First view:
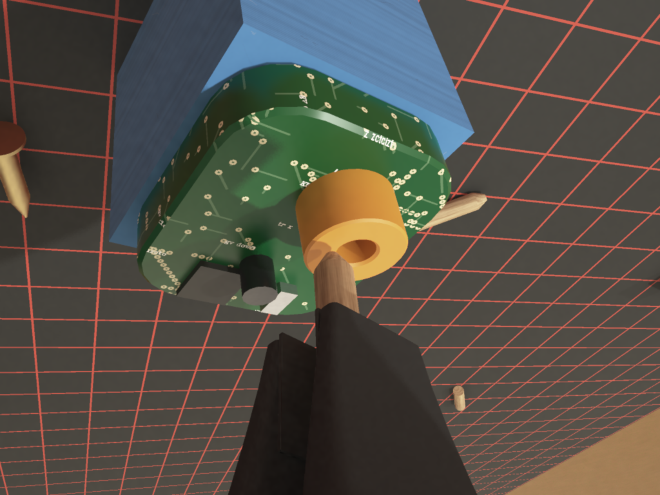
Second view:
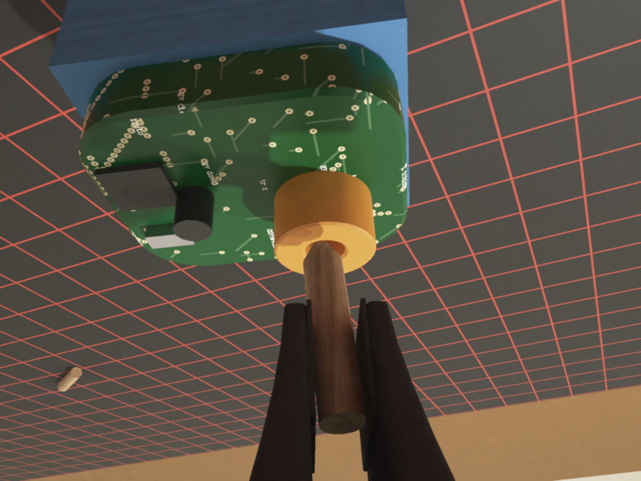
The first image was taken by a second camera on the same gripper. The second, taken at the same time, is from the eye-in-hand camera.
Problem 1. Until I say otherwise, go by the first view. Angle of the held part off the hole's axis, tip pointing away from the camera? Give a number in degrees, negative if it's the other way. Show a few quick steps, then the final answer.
If it were straight, the held part would be seen about 56° from end-on
It's seen about 46° from end-on
Its back end leans 56 - 46 = 10° nearer to the camera, so its tip points further from the camera
Answer: +10

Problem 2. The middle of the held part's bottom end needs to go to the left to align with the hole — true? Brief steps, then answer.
Tip at x=331, y=256, hole at x=356, y=253
Gap along the axis ≈ 1.7 mm
Pushed straight in, it lands at x=329, y=247
Its miss has a component of 24.8 px to the left
Scale that way ≈ 6.26 px/mm
Offset = 24.8 / 6.26 = 4.0 mm
Answer: no
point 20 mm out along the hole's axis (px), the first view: x=383, y=366
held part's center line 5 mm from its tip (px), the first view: x=334, y=280
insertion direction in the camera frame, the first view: [-0.16, -0.80, 0.57]
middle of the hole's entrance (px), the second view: x=325, y=252
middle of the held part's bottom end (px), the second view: x=320, y=244
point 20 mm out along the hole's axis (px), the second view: x=330, y=366
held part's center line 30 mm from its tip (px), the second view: x=342, y=421
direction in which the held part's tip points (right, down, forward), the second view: [-0.09, -0.73, 0.67]
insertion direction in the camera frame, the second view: [-0.04, -0.84, 0.54]
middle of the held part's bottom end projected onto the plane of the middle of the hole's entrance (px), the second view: x=319, y=236

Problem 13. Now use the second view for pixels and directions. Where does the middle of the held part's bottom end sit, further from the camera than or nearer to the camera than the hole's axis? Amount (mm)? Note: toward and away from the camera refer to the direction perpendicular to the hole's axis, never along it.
nearer, 5.2 mm

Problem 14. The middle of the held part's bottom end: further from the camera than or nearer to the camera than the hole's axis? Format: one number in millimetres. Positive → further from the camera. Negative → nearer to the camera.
-5.2
